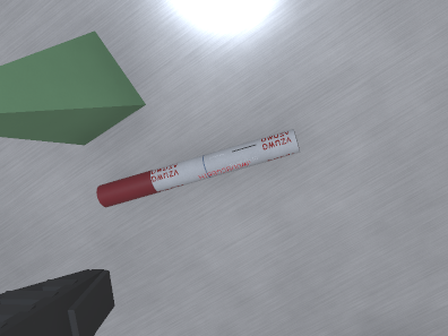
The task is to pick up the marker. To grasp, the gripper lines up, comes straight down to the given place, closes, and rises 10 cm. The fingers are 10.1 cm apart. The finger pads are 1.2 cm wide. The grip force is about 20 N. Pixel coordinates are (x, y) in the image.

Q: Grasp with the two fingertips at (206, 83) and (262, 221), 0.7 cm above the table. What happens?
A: It's held firmly, and lifts cleanly.
